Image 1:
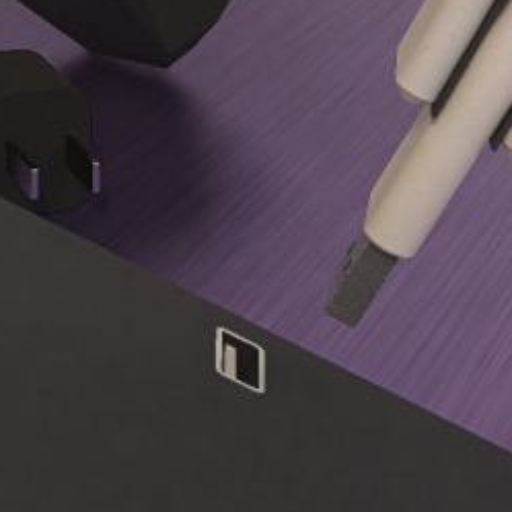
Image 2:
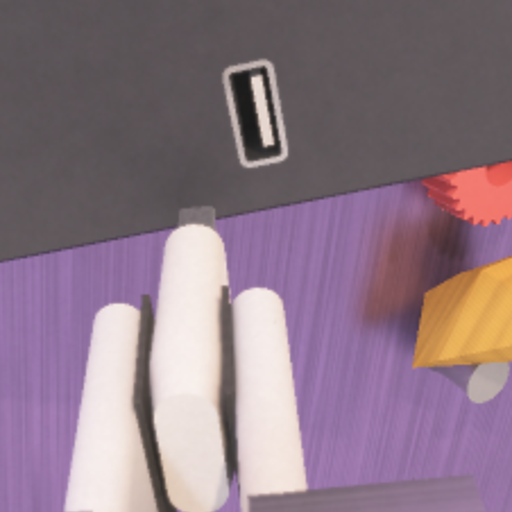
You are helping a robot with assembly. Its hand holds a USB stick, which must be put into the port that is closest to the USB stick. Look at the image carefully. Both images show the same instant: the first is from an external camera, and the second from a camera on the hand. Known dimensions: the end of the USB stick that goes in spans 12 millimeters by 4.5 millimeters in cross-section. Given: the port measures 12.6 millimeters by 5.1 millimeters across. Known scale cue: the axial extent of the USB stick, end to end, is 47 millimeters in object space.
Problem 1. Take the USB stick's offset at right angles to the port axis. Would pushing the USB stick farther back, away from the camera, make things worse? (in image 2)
Yes
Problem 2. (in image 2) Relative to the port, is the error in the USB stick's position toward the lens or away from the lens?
Away from the lens
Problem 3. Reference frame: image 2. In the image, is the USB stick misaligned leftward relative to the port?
Yes
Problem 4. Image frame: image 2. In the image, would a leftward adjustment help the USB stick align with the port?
No
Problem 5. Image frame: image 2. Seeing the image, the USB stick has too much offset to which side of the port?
The left
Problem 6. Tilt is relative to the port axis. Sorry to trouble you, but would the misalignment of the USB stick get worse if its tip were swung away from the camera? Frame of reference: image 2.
Yes
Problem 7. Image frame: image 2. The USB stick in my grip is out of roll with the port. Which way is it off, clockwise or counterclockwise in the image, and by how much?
Clockwise, by 5°.
